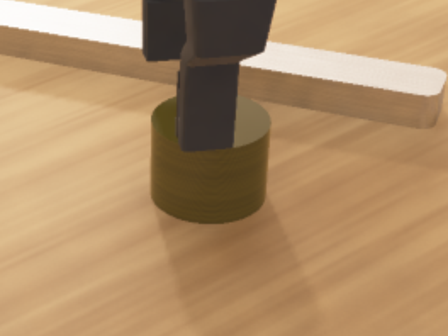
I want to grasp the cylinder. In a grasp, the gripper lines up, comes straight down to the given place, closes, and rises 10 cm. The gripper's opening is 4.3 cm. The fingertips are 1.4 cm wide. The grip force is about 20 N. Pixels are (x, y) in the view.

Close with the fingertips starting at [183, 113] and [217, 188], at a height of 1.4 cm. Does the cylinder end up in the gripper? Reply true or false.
true
